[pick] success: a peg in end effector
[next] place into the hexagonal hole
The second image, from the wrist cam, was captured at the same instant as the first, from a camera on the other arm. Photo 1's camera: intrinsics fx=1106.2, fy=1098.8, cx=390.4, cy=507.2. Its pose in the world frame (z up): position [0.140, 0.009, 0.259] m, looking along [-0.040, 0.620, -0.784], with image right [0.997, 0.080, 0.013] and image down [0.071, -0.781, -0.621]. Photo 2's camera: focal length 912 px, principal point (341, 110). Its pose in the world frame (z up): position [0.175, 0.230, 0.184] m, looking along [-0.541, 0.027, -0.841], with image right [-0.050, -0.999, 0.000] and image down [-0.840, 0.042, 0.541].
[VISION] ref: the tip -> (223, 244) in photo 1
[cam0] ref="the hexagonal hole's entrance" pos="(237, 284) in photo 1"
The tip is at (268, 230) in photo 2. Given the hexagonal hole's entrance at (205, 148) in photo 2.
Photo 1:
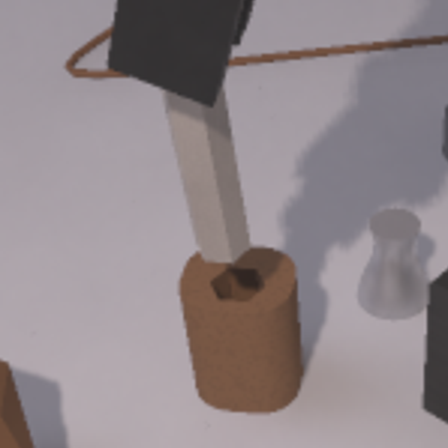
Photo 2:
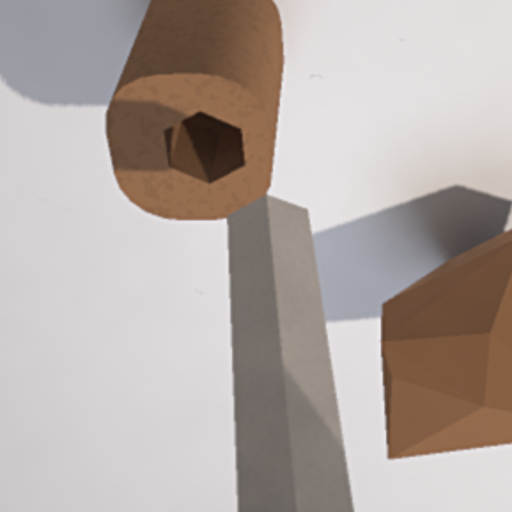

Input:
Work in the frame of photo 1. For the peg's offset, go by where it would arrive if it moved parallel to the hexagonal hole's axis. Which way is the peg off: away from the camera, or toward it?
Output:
toward
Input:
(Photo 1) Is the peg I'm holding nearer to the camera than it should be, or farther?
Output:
It's nearer than it should be.
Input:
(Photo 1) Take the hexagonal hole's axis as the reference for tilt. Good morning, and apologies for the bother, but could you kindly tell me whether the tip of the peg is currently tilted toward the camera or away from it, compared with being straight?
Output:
Away
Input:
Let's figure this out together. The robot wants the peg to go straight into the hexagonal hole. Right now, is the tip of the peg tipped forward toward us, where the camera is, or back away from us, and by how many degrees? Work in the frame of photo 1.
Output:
Back away from us, 7 degrees.
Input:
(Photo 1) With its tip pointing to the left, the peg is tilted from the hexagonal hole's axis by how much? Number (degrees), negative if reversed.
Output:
-3
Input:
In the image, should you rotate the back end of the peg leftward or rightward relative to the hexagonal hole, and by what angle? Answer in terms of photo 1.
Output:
Rightward, 3°
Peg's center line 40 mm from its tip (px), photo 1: (199, 124)
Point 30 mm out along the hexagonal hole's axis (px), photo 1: (227, 199)
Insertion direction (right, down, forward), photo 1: [-0.01, 0.62, 0.78]
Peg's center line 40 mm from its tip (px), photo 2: (287, 433)
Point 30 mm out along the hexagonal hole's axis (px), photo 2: (181, 255)
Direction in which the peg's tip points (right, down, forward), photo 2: [-0.13, -0.54, 0.83]
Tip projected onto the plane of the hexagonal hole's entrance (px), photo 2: (277, 141)
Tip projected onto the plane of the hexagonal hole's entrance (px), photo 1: (232, 315)
